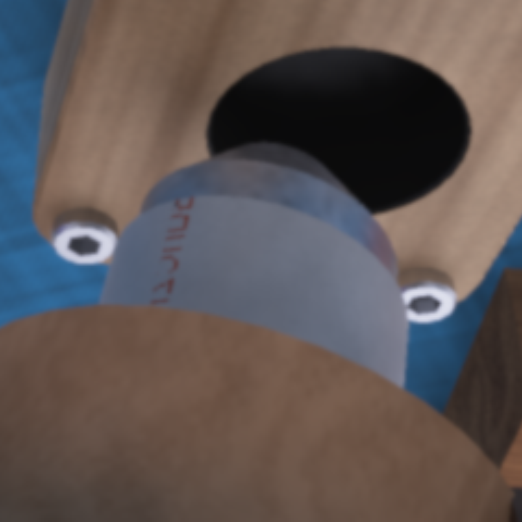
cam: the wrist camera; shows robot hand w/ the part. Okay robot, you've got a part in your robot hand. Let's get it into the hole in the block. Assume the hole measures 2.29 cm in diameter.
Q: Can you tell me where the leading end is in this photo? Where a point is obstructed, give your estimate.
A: [276, 183]
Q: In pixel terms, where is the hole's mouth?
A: [337, 137]
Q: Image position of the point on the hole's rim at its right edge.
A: [467, 130]
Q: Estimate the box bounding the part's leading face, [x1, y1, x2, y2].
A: [219, 143, 335, 222]
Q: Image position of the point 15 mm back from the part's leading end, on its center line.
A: [248, 337]
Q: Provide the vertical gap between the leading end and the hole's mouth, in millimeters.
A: 5.1
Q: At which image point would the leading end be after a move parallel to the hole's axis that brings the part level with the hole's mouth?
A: [273, 135]
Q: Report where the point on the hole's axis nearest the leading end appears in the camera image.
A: [343, 185]
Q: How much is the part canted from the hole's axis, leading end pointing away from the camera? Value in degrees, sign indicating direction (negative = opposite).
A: 2.5
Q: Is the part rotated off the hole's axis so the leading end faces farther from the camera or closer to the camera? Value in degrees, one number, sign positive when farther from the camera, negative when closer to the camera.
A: 2.5
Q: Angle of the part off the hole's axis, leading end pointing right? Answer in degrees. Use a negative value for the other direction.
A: 12.0
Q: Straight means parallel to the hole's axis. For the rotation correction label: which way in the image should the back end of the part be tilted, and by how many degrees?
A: Right, 12.0°
